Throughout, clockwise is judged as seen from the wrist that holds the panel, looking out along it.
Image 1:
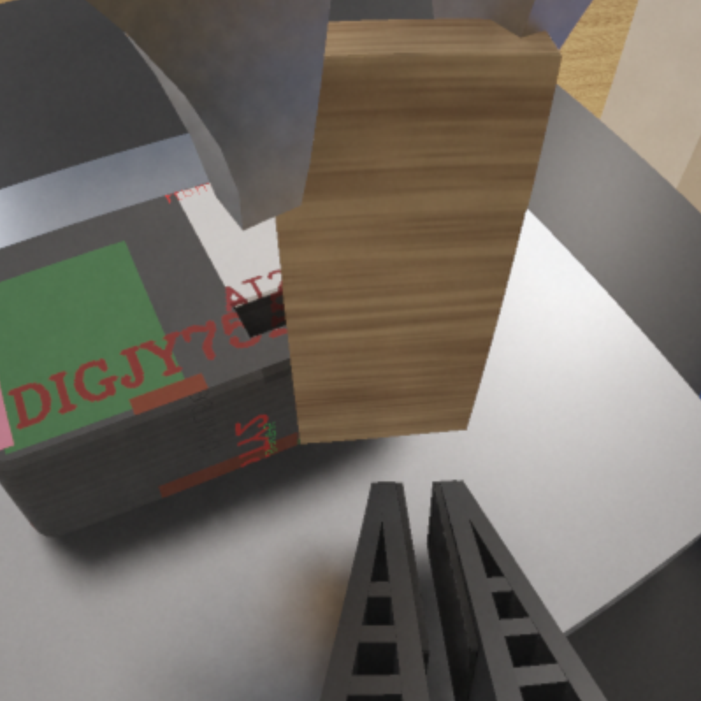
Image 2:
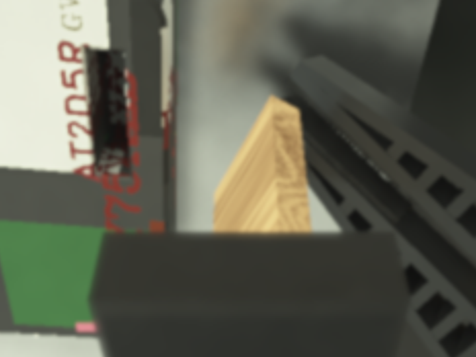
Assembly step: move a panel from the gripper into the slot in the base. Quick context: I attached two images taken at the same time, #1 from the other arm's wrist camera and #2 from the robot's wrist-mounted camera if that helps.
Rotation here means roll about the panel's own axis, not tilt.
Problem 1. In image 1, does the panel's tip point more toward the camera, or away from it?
away

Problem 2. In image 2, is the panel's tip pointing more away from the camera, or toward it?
away

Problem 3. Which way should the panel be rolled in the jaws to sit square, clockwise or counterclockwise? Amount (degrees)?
28° counterclockwise

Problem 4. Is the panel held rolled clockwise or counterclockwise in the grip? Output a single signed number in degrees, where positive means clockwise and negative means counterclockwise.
28
